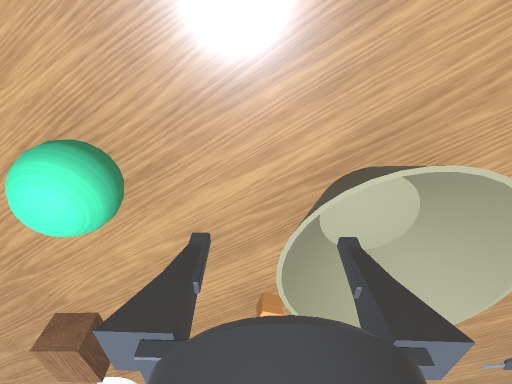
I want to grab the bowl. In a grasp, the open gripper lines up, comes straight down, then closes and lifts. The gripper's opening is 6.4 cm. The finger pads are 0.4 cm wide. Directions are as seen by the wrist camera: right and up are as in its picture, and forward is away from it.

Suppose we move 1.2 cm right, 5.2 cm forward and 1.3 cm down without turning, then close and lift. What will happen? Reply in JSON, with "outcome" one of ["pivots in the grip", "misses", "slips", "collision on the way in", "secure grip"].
{"outcome": "pivots in the grip"}

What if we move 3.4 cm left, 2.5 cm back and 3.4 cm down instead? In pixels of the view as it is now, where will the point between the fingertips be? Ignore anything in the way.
[196, 334]

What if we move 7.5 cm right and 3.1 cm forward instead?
[391, 230]

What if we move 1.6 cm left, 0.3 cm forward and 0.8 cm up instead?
[243, 222]

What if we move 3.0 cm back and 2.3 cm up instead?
[279, 194]

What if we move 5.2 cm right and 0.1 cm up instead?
[376, 236]

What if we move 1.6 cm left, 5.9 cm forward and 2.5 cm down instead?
[246, 260]

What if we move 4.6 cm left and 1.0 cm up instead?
[183, 220]

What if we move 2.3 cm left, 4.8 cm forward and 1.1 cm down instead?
[235, 243]
